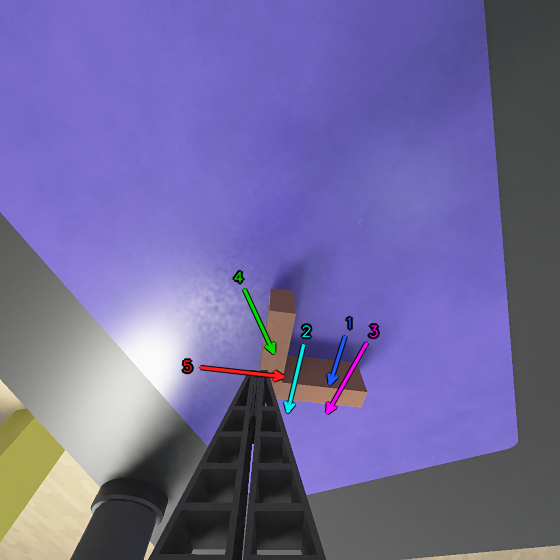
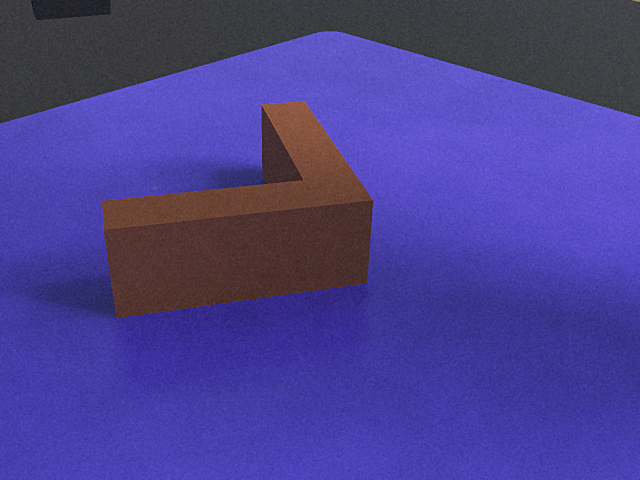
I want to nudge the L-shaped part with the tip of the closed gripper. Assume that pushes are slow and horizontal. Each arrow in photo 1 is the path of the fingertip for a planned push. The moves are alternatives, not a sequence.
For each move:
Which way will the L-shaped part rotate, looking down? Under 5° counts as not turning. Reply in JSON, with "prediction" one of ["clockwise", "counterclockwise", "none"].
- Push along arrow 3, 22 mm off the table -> {"prediction": "clockwise"}
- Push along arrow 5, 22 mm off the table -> {"prediction": "counterclockwise"}
